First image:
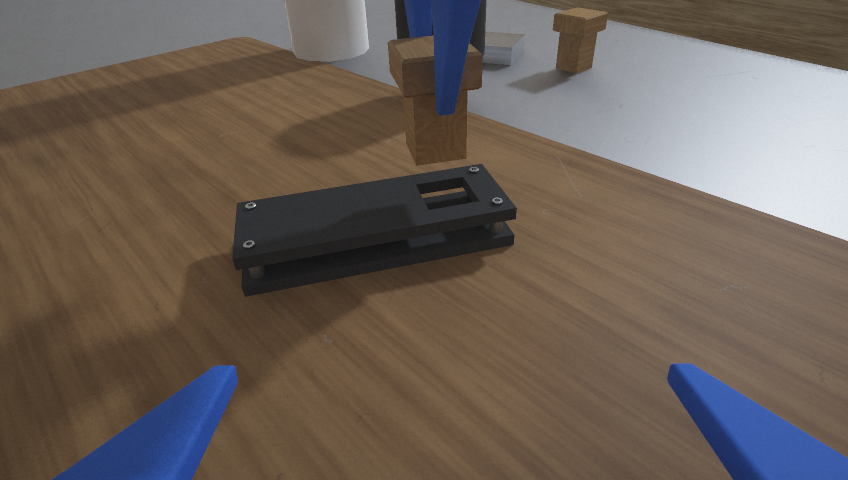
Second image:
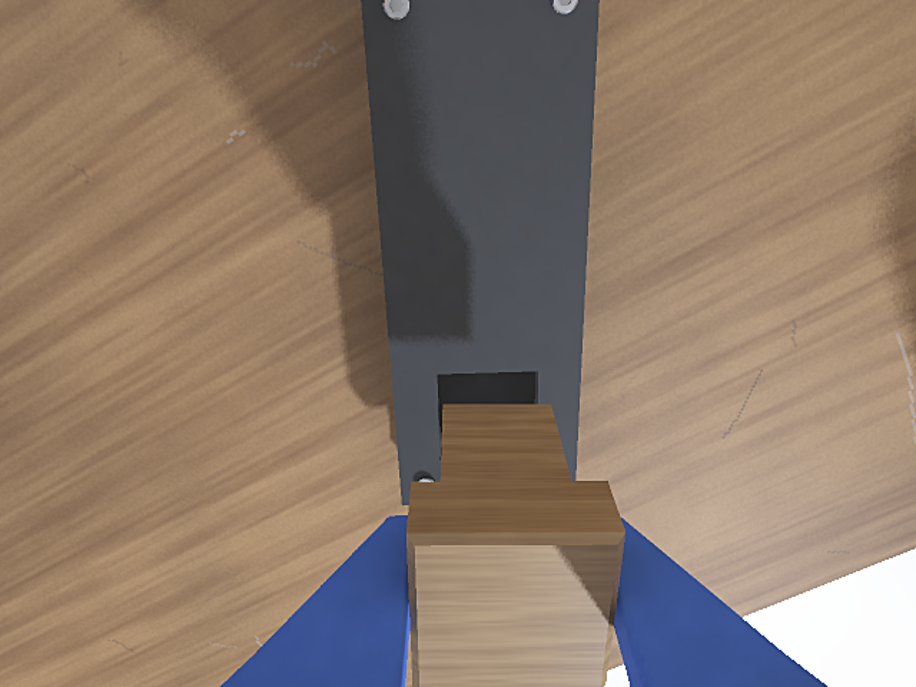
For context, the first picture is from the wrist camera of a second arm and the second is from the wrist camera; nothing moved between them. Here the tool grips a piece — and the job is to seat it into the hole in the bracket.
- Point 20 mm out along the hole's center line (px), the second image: (493, 476)
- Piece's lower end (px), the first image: (435, 151)
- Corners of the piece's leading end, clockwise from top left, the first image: (406, 144), (452, 138), (466, 158), (416, 165)
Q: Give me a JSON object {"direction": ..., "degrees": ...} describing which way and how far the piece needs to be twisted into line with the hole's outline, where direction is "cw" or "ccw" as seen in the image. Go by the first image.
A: {"direction": "ccw", "degrees": 1.8}
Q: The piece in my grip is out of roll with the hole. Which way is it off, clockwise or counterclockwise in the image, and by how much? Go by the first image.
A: Clockwise, by 1.8°.
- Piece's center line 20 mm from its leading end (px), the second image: (503, 526)
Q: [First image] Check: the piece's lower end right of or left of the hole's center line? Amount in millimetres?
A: 4.0 mm left
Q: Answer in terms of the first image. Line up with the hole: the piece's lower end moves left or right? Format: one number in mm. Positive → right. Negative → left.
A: 4.0
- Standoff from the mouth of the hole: 18.0 mm
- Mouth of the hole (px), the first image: (446, 192)
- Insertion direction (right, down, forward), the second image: [-0.01, -0.41, 0.91]
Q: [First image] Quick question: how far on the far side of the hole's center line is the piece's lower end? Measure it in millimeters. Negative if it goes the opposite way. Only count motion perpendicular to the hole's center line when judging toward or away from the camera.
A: -0.5
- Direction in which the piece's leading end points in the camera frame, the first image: [0.04, 0.81, 0.58]
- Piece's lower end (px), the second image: (495, 450)
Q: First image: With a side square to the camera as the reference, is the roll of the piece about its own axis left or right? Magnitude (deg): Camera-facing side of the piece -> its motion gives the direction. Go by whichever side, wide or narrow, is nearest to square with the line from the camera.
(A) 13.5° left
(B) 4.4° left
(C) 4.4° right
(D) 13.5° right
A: D
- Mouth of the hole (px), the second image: (487, 417)
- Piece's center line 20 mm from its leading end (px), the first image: (434, 98)
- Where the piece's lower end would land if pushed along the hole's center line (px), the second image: (490, 399)
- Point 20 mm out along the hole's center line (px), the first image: (446, 145)
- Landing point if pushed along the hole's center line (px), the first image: (436, 193)
